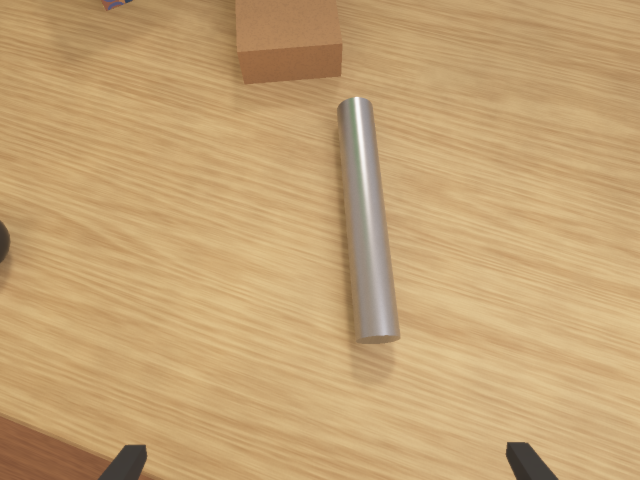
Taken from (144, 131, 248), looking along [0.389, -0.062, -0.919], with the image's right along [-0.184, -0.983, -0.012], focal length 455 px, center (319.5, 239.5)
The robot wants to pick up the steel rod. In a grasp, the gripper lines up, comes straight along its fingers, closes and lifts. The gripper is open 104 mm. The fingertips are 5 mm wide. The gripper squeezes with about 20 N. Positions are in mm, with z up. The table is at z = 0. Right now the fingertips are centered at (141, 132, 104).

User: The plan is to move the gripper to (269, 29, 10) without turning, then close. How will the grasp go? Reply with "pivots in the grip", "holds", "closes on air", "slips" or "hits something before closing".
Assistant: hits something before closing

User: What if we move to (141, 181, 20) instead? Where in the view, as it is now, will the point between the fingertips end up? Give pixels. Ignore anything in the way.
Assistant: (219, 465)

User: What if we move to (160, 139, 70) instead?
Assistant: (295, 396)

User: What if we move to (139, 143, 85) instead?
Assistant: (293, 459)

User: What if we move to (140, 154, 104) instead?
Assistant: (249, 469)

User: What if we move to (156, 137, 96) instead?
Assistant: (299, 400)

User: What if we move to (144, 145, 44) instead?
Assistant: (293, 442)
